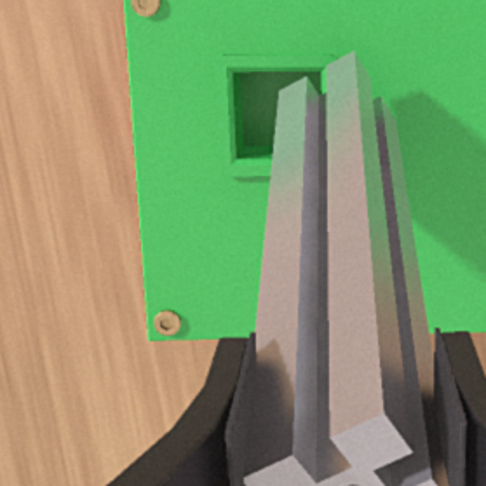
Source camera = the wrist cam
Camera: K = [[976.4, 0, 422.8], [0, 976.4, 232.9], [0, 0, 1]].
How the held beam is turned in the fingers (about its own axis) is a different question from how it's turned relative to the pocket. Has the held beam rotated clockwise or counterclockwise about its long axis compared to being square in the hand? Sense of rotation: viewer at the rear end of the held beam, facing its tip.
counterclockwise
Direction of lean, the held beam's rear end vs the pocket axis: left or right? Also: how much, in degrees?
right, 1 degree
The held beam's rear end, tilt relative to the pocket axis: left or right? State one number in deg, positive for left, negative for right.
-1
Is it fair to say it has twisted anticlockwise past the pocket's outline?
Yes
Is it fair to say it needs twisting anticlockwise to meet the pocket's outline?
No
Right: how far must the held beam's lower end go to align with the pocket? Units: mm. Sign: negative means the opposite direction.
-14.5
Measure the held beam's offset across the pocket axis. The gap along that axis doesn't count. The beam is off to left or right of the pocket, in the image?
Right
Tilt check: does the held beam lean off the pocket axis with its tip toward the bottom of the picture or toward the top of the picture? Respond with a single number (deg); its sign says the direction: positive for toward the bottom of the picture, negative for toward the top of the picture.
-16
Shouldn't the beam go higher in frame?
No
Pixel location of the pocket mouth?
(278, 116)
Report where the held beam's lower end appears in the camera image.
(338, 106)
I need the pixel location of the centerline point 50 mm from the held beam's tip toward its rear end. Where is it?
(341, 209)
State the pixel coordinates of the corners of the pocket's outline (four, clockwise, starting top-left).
(231, 72), (321, 72), (323, 159), (235, 160)
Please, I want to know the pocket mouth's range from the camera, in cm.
24.0 cm
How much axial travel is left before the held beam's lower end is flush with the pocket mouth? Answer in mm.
Hard to tell when looking along the axis: probably 0 to 12 mm. A side view would help.
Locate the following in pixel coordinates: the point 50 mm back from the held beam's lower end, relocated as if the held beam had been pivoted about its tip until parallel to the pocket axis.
(338, 140)
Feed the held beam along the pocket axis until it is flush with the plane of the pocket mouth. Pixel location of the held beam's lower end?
(338, 102)
